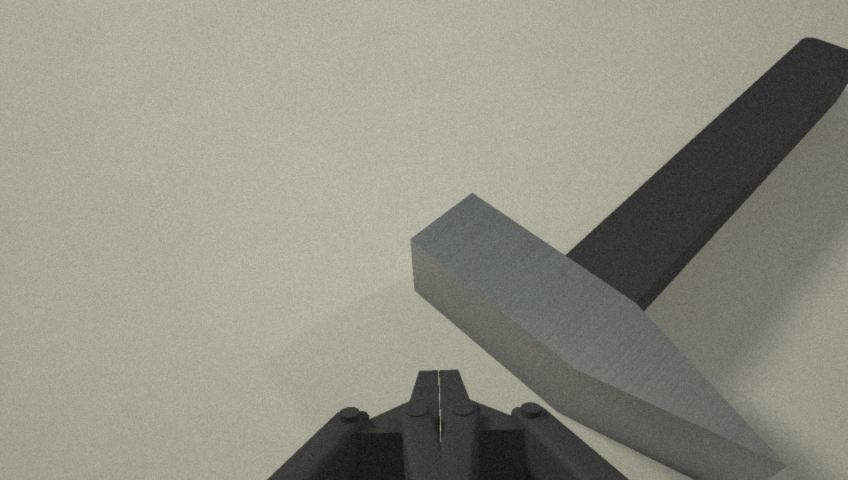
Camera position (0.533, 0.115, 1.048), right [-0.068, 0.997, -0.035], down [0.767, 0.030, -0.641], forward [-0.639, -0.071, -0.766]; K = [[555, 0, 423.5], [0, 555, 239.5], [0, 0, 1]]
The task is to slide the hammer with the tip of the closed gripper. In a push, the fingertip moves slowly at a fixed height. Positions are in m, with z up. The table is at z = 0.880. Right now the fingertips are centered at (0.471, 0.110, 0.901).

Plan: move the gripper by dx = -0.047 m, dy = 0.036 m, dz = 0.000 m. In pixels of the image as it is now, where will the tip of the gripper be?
(558, 274)

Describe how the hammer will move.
It slides, and turns clockwise by about 15° (seen from above).

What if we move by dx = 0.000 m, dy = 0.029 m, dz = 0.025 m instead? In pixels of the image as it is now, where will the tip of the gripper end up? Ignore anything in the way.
(562, 372)

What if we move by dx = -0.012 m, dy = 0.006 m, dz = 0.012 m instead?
(464, 351)
